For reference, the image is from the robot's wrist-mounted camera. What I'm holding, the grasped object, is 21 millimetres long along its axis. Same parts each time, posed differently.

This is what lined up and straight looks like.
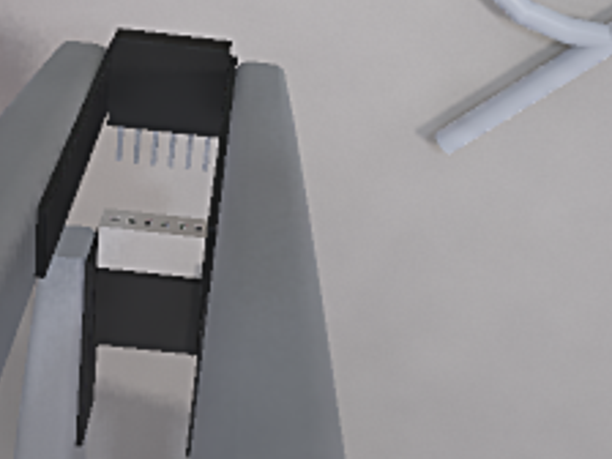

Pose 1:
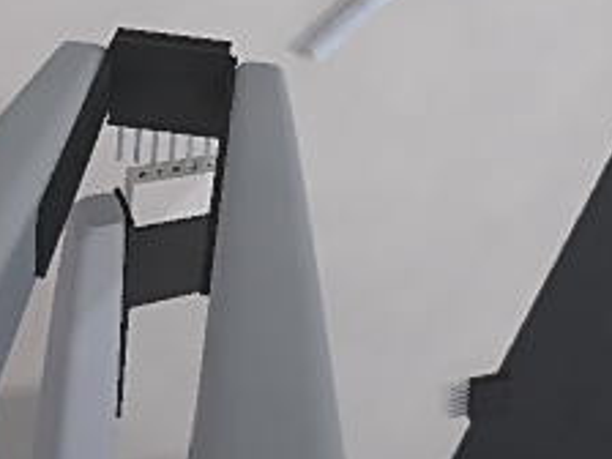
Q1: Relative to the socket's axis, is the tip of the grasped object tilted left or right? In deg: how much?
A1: 0 degrees

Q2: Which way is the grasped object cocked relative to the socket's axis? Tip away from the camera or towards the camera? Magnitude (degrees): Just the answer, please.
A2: 0 degrees

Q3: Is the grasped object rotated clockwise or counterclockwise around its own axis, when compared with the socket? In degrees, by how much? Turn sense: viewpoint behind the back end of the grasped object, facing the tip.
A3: 26 degrees clockwise

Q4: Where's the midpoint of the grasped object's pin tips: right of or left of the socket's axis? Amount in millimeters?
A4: 3 mm left
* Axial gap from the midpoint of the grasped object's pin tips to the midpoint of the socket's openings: 1 mm

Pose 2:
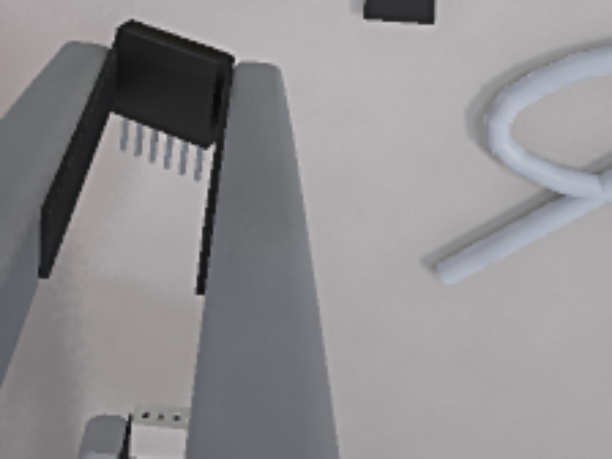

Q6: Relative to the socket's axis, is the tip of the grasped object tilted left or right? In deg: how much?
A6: 1 degree left

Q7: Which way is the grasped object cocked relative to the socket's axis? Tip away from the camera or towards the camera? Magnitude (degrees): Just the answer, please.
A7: 0 degrees

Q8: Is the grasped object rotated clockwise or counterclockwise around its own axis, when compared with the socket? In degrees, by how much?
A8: 24 degrees clockwise

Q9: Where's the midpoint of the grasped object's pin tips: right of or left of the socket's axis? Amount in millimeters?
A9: 8 mm left
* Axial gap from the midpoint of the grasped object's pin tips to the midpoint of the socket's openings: 48 mm

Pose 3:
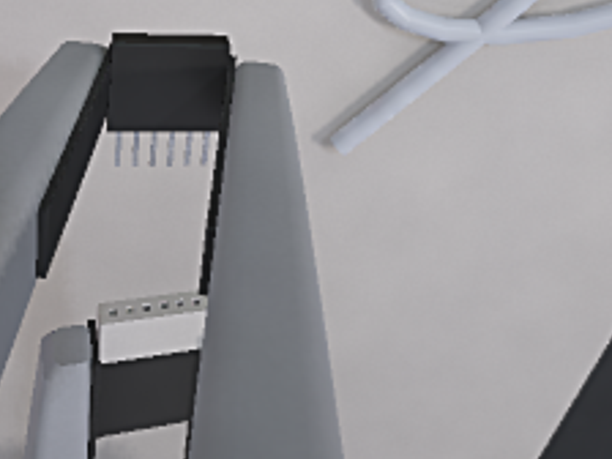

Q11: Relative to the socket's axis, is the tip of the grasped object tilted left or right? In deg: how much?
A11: 0 degrees

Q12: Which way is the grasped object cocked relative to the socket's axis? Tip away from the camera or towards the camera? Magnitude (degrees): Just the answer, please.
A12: 0 degrees

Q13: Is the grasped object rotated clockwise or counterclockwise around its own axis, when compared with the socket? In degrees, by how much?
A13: 6 degrees clockwise

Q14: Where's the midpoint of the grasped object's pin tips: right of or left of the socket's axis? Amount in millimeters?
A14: 1 mm left
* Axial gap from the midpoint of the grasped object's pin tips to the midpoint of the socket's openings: 22 mm

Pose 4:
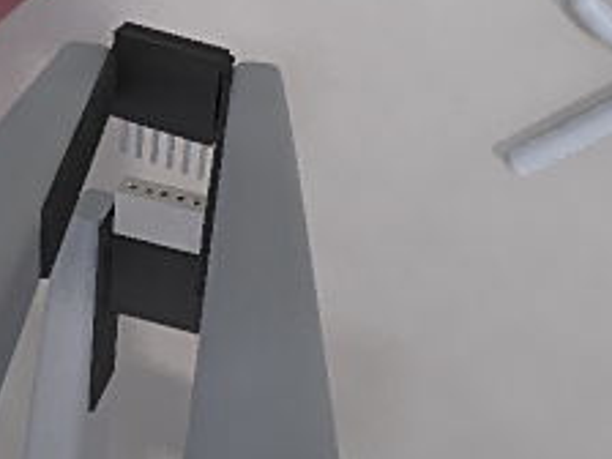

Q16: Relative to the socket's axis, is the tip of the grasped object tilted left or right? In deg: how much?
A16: 0 degrees

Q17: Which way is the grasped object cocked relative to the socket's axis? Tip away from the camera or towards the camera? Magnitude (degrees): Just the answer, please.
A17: 0 degrees

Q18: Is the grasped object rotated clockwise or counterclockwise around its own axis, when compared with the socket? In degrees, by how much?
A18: 7 degrees clockwise

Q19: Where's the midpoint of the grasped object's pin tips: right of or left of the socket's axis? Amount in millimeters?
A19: 2 mm left
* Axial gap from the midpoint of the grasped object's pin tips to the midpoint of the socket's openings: 6 mm

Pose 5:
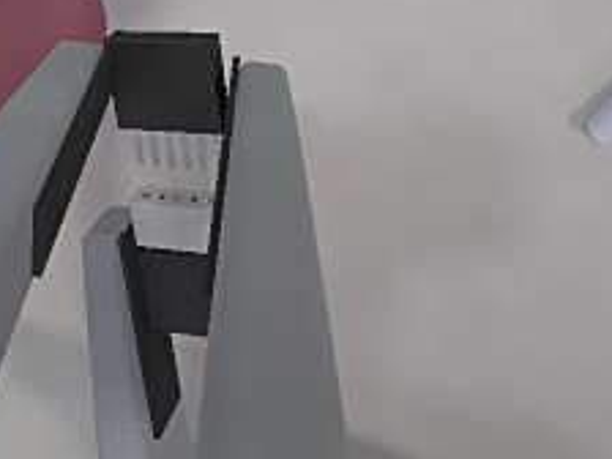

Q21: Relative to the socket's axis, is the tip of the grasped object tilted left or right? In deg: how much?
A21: 0 degrees

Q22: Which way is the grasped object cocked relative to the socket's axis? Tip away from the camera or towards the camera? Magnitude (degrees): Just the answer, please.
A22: 0 degrees

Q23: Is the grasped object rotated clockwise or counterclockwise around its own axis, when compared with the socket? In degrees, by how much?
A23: 0 degrees

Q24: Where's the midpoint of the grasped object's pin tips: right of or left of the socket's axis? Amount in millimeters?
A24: 0 mm
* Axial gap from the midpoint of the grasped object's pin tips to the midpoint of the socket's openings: 5 mm
